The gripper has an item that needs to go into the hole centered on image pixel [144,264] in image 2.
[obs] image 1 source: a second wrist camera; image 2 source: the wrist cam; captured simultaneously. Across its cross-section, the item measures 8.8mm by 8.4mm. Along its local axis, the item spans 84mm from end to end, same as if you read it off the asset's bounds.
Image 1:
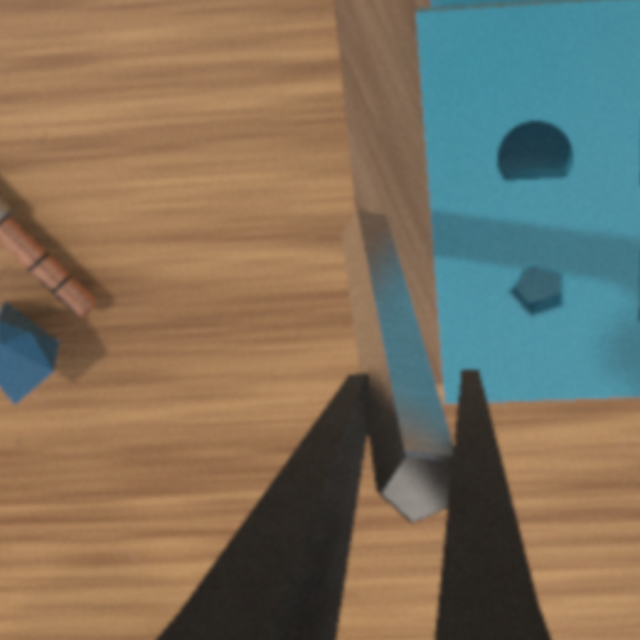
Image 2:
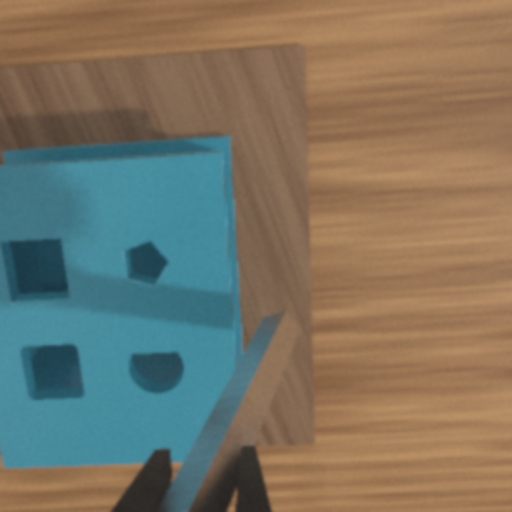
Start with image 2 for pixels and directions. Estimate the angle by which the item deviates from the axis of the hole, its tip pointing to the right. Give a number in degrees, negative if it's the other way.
+10

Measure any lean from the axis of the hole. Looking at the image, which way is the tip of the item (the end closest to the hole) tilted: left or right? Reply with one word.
right
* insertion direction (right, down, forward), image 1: [0.05, -0.39, 0.92]
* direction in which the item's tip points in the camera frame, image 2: [0.23, -0.40, 0.89]
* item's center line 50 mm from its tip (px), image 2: (234,425)
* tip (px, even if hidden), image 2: (280,327)
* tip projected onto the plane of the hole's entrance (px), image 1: (369,221)

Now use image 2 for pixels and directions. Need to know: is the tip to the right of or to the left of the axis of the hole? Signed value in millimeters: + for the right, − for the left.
+33.9

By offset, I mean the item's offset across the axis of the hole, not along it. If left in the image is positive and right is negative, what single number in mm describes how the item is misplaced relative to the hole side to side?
-33.9 mm
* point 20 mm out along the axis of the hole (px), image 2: (130,287)

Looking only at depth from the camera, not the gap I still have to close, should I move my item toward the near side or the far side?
Toward the near side.

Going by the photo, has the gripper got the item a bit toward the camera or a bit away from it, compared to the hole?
A bit away from the camera, 6.4 mm.
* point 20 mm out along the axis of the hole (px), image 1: (544,337)
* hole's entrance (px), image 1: (539,291)
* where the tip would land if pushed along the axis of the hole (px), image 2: (280,321)
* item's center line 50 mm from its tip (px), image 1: (391,346)
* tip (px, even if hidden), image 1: (366,230)

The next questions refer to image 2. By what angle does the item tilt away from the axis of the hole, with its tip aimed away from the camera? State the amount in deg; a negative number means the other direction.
-4

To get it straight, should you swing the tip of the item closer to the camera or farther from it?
farther
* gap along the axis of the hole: 5.0 mm

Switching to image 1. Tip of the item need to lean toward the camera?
Yes

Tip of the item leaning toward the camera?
No

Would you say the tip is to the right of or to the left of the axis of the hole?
left
